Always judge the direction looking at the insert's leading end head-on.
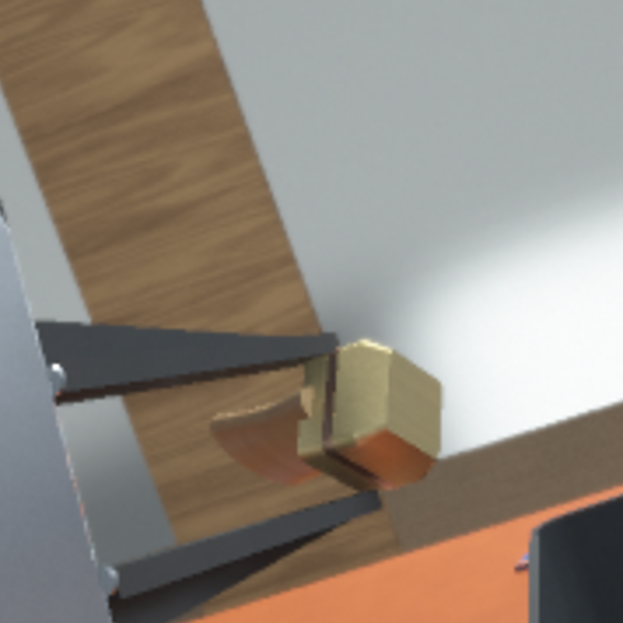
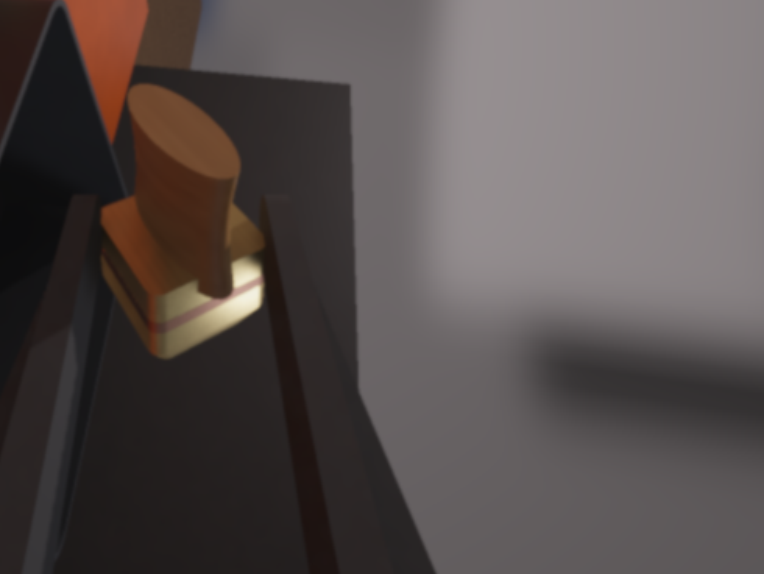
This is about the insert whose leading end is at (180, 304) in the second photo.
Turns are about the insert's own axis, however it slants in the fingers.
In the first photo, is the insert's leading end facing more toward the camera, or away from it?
toward
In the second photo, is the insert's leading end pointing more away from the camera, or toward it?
away
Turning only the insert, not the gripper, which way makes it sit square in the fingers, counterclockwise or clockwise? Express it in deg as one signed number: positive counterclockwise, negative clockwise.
+30
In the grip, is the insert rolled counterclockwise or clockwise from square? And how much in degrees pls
clockwise, 30 degrees
